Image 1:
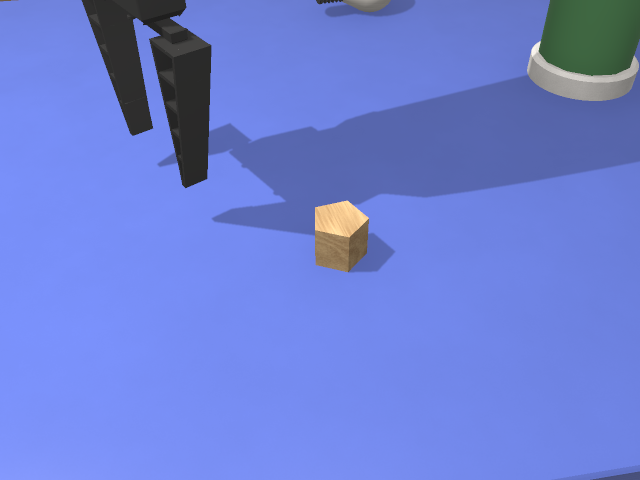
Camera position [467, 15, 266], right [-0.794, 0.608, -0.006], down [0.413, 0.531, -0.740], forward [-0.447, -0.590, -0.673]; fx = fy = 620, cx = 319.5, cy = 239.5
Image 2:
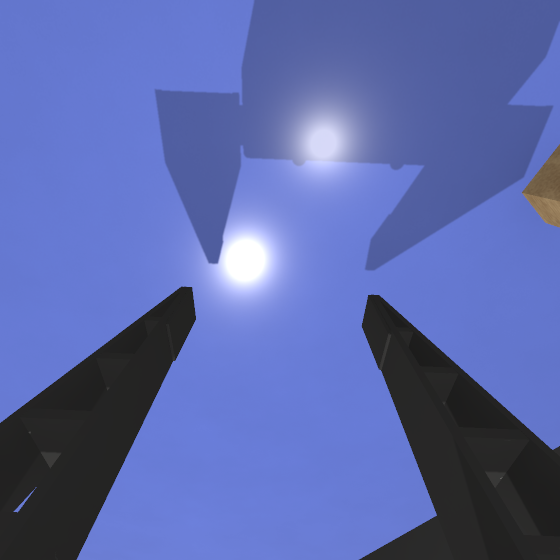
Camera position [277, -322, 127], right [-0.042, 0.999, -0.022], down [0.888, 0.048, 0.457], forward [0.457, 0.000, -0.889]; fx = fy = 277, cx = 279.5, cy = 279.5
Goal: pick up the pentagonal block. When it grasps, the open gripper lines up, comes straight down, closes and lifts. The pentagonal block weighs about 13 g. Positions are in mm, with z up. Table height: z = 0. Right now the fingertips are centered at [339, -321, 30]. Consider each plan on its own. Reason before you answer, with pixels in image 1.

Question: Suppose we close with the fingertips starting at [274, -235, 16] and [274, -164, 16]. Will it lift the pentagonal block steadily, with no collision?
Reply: Open fingertips: [322, 196] and [398, 256]
Their height above the table: 16 mm
Way in: clear.
The fingers overlap it by 12 mm from their tips.
Width at the pads: 25 mm
Once gripped, the pads press on it about 20° from head-on.
Weight: about 13 g
Center of mass: [338, 236], 12 mm horizontally from the middle of where it's gripped
The pads can hold that.
Answer: Yes

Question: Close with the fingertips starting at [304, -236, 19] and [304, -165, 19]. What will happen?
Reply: Open fingertips: [284, 211] and [358, 275]
Their height above the table: 19 mm
Way in: clear.
The fingers overlap it by 9 mm from their tips.
They only catch its edge, so the first finger pushes it aside.
Answer: A finger catches its edge, and pushes it aside.

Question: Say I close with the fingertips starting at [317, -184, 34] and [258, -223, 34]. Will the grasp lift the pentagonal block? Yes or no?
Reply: Open fingertips: [318, 247] and [355, 174]
Their height above the table: 34 mm
Way in: clear.
Between the pads: nothing. They close 6 mm short of it.
Answer: No

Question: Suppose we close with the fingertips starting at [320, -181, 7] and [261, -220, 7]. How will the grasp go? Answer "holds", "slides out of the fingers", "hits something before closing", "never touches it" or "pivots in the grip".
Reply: Open fingertips: [317, 286] and [352, 211]
Their height above the table: 7 mm
Way in: clear.
The fingers overlap it by 22 mm from their tips.
Width at the pads: 31 mm
Once gripped, the pads press on it head-on.
Weight: about 13 g
Center of mass: [338, 236], 2 mm horizontally from the middle of where it's gripped
The pads can hold that.
Answer: holds

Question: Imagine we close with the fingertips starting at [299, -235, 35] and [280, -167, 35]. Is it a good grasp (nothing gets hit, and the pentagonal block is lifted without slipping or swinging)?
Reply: Open fingertips: [291, 188] and [389, 234]
Their height above the table: 35 mm
Way in: clear.
Between the pads: nothing. They close 7 mm short of it.
Answer: No
